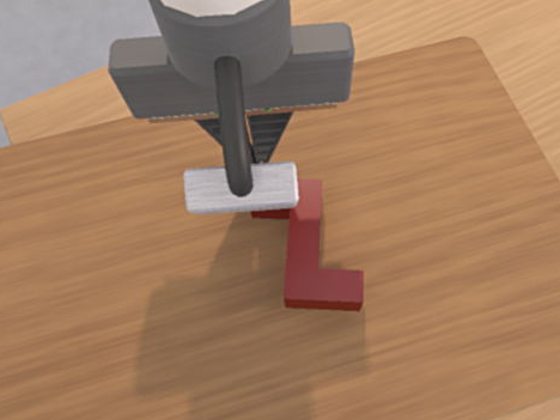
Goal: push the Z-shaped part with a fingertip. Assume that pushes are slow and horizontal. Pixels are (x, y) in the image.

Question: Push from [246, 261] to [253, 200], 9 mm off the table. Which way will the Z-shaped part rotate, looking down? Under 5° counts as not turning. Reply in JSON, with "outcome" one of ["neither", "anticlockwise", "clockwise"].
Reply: {"outcome": "clockwise"}
